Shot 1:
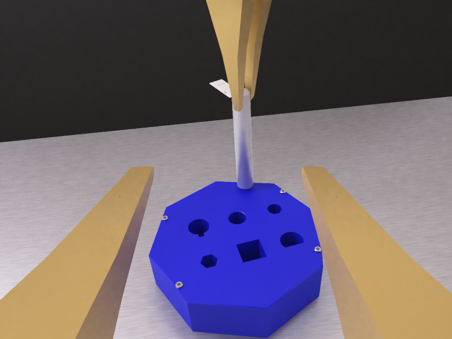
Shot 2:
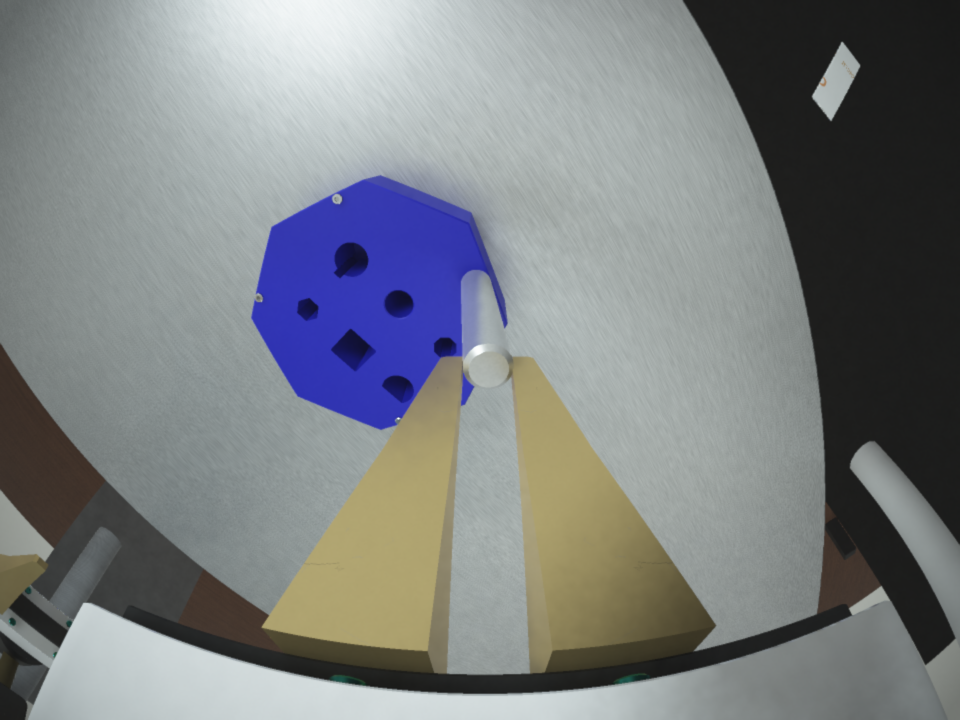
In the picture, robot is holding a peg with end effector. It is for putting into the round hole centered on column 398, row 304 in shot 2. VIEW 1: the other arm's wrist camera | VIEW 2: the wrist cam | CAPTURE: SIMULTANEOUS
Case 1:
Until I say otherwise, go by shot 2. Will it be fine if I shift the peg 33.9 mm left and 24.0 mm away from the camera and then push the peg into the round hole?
Not yet. Swing the peg's back end 2.5° left and 3.3° away from the camera, pivoting on its tip. Then make that move, and slide it straight in.
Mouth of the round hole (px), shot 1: (237, 217)
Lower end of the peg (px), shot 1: (245, 185)
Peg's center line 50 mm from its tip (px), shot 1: (243, 138)
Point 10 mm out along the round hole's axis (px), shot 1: (236, 209)
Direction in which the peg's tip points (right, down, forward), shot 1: [0.07, 0.83, 0.55]
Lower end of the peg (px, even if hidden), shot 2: (475, 283)
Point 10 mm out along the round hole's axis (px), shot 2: (395, 311)
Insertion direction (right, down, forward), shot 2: [0.00, -0.47, 0.88]
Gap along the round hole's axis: 1.4 mm
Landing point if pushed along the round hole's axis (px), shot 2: (476, 282)
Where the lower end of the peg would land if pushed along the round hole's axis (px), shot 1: (245, 186)
